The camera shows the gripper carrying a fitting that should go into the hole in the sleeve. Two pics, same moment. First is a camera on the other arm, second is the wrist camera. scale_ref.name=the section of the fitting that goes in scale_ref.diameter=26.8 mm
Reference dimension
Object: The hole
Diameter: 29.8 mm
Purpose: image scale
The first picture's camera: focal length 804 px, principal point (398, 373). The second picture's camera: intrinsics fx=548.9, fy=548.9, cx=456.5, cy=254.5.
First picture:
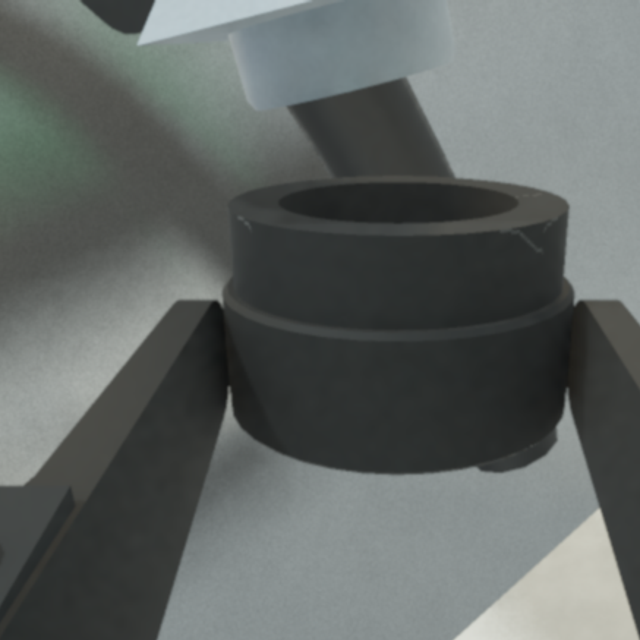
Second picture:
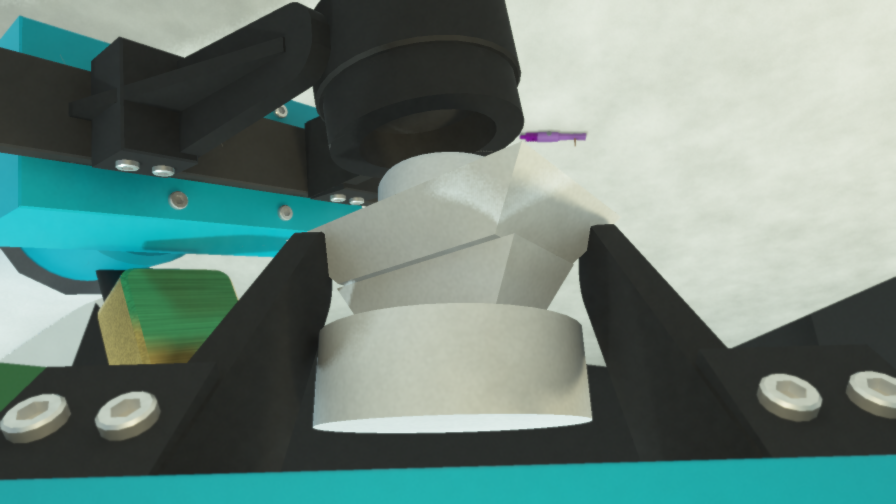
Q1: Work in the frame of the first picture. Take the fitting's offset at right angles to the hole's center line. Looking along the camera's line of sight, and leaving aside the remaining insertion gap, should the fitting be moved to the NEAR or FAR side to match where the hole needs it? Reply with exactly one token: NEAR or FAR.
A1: NEAR
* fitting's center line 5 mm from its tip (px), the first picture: (343, 43)
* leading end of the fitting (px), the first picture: (353, 85)
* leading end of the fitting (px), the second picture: (447, 186)

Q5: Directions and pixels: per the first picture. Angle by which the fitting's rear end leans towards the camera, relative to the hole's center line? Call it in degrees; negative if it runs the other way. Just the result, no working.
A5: +0.7

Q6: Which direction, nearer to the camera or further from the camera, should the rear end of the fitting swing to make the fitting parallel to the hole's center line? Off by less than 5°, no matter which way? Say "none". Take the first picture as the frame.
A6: none
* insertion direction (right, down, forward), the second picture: [-0.18, -0.97, 0.19]
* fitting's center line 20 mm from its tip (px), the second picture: (449, 284)
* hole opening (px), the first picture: (398, 200)
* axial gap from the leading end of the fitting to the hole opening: 1.32 cm
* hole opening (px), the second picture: (428, 142)
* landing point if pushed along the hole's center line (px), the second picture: (435, 123)
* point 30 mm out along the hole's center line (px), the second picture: (454, 278)

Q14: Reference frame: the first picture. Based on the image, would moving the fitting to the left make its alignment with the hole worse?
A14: Yes

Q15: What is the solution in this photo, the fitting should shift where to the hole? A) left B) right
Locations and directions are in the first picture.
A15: B

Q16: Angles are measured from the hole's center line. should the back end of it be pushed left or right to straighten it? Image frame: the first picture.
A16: right

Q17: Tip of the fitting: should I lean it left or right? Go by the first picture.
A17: Left.
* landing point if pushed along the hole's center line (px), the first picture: (355, 191)

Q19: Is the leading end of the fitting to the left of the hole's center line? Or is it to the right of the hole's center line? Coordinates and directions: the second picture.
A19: right
